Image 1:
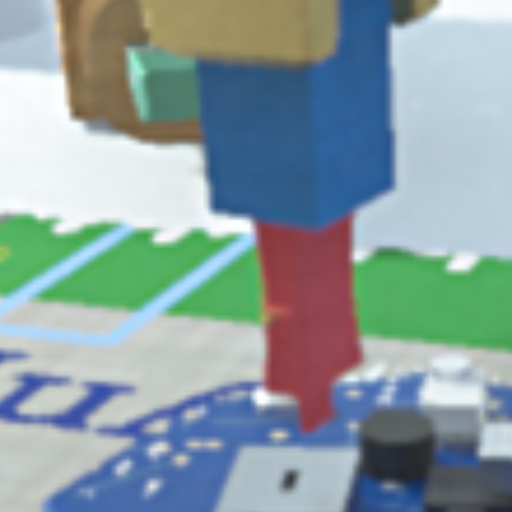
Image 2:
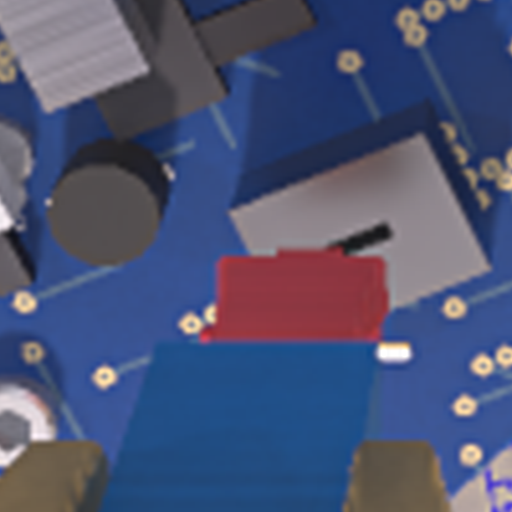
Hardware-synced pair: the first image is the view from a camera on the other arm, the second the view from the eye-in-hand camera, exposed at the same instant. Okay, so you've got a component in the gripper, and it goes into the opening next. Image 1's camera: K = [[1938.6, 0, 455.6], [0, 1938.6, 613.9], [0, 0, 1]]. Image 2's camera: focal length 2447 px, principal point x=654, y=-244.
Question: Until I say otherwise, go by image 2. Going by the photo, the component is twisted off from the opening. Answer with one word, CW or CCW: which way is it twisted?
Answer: CW

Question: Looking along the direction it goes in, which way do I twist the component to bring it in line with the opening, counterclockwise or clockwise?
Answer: Twist it 24° counterclockwise.

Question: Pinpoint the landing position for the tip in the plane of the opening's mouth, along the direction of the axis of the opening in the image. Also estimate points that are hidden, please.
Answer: x=318, y=220

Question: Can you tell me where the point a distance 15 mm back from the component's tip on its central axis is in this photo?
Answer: x=283, y=371

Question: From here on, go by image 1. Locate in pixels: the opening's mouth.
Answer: x=289, y=480

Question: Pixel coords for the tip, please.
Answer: x=317, y=424

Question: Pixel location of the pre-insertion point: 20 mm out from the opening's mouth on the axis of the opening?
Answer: x=276, y=271

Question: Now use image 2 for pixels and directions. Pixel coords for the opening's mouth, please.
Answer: x=360, y=241

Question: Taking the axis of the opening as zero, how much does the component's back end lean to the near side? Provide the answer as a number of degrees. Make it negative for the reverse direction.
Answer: 0

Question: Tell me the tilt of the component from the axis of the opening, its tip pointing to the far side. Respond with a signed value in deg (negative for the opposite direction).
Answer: 0

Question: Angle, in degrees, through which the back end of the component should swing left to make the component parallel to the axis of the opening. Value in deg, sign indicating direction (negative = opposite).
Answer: 0

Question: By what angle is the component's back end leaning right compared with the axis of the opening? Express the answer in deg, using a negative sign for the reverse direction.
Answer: 0

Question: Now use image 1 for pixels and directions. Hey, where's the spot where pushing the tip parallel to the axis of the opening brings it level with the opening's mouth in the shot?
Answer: x=320, y=472

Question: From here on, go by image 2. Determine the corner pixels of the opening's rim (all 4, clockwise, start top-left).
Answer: x=324, y=245, x=387, y=220, x=395, y=236, x=333, y=261

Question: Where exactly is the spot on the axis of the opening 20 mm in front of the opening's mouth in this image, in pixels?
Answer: x=328, y=395

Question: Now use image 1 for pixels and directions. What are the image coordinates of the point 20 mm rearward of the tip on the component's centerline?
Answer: x=304, y=212

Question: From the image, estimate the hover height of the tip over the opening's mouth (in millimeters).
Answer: 4.8 mm

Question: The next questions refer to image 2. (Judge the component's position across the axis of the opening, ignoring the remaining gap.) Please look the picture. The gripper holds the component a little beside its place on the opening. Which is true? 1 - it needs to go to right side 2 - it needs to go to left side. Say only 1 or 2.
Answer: 1

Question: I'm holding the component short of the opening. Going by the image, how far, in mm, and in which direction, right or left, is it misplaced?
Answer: 3.1 mm, left

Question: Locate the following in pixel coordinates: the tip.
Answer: x=310, y=253
